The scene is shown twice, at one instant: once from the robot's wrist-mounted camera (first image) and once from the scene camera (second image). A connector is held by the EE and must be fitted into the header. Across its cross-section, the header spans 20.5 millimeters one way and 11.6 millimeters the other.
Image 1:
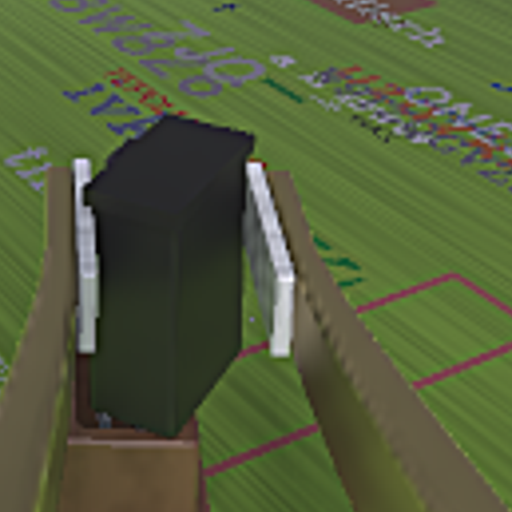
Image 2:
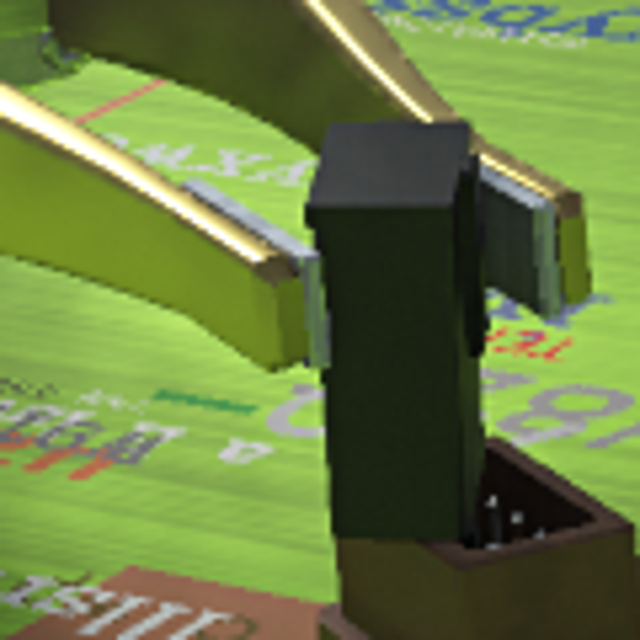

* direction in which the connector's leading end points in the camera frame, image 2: [0.09, 0.97, 0.21]
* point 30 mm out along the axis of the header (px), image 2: (447, 140)
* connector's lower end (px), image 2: (409, 495)
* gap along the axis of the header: 1 mm
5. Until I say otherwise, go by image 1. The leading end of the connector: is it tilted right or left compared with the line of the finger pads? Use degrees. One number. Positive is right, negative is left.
1
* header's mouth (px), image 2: (478, 497)
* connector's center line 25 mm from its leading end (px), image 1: (171, 184)
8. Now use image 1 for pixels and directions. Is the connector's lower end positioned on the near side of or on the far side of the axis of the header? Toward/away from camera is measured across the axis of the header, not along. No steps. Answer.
near side
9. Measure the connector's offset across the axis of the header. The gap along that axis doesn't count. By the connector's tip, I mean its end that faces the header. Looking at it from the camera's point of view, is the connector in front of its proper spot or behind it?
front
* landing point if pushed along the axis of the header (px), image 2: (410, 503)
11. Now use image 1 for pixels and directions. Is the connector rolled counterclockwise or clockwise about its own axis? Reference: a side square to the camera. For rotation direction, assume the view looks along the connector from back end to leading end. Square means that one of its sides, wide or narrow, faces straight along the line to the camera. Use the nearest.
clockwise
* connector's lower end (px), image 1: (167, 378)
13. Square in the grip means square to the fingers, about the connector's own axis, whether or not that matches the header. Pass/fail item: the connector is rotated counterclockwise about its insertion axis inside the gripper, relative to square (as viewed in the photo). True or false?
False
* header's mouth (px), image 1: (122, 372)
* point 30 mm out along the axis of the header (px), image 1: (131, 142)
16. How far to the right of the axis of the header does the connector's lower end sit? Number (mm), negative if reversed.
5
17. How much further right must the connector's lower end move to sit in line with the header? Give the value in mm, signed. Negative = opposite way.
-5
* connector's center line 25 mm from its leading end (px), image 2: (391, 198)
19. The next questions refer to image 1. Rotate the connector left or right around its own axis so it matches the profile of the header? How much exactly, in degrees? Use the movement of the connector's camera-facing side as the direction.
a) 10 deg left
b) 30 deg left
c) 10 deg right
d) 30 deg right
d
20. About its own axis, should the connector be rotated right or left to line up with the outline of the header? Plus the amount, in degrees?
right, 30 deg
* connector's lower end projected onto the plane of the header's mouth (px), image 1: (167, 383)
